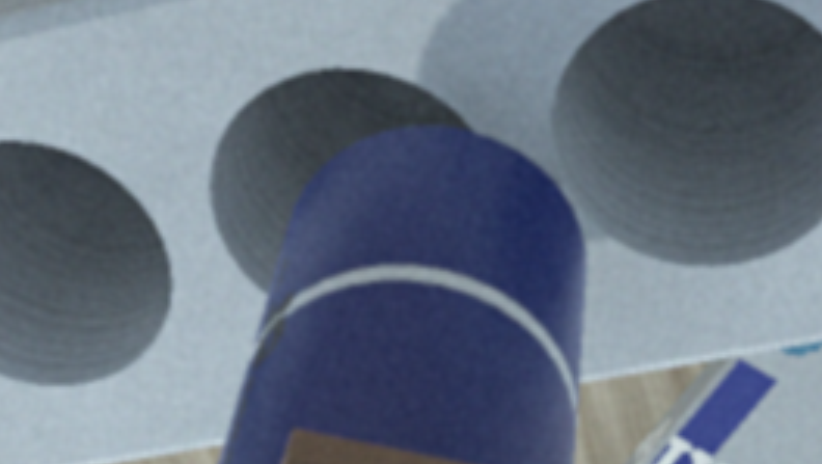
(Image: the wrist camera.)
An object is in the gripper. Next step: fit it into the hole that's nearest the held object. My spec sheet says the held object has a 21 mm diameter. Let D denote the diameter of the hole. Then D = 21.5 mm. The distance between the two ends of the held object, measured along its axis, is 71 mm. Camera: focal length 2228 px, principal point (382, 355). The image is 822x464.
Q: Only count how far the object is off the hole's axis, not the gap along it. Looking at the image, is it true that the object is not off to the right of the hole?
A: No

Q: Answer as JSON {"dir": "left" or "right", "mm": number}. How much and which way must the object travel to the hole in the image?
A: {"dir": "left", "mm": 7}

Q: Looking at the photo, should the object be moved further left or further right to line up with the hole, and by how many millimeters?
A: Further left, 7 mm

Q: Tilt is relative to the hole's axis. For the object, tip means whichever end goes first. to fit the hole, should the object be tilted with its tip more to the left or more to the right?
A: right

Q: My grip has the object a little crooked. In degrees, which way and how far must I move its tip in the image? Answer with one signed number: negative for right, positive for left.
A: -2°
